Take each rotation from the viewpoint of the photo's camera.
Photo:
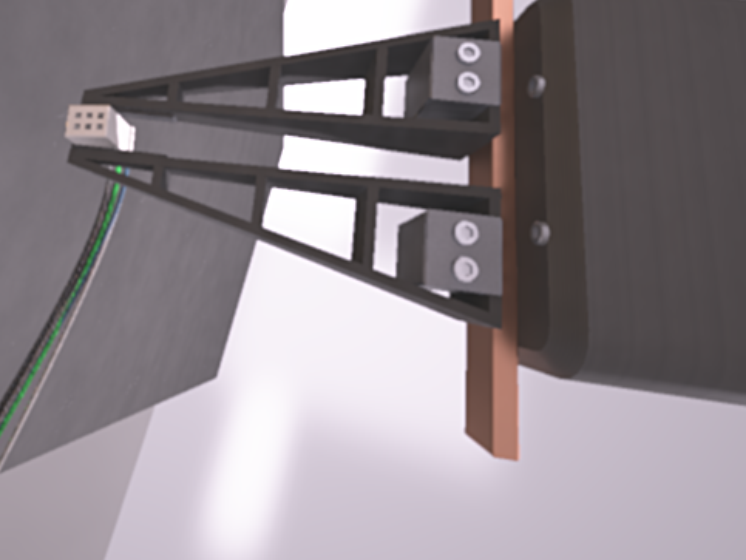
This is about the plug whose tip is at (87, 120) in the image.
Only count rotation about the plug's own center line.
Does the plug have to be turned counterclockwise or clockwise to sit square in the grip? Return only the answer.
Clockwise
